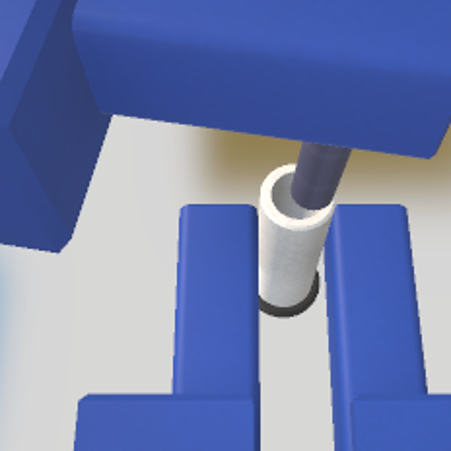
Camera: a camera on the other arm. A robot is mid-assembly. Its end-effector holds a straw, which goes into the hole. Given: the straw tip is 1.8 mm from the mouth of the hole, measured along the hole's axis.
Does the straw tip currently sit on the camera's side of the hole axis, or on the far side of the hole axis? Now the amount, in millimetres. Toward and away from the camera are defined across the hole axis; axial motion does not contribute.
0.0 mm
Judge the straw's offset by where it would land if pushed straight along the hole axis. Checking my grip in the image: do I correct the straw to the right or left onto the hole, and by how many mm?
Left, 1.7 mm
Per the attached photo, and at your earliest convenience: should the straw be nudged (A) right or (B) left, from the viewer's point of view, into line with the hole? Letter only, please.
B
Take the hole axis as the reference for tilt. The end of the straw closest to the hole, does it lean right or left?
It leans left.
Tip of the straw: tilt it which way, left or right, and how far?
3° to the right
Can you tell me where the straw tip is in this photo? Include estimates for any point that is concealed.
(312, 190)
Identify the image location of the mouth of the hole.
(298, 194)
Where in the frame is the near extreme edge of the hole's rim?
(293, 218)
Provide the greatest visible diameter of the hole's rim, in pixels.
55 px
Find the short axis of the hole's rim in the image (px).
47 px
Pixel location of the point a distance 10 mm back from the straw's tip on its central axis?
(325, 150)
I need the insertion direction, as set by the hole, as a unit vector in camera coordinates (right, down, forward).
[-0.01, 0.47, 0.89]
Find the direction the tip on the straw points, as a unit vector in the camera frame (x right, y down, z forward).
[-0.06, 0.46, 0.89]
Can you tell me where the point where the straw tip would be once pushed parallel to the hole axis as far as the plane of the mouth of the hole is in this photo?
(310, 197)
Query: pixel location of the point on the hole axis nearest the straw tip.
(299, 188)
